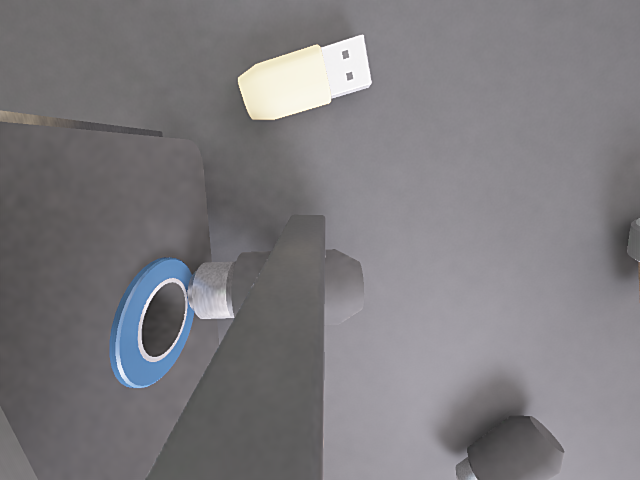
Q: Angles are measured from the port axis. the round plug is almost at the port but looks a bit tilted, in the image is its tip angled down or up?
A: its tip is angled down.
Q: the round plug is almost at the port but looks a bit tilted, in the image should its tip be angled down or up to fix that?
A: its tip should be angled up.
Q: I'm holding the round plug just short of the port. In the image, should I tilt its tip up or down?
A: Up
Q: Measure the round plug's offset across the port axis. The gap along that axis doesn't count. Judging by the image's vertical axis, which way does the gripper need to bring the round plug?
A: Down
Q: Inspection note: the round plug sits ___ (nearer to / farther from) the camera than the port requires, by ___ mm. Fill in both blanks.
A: Farther from, 12 mm
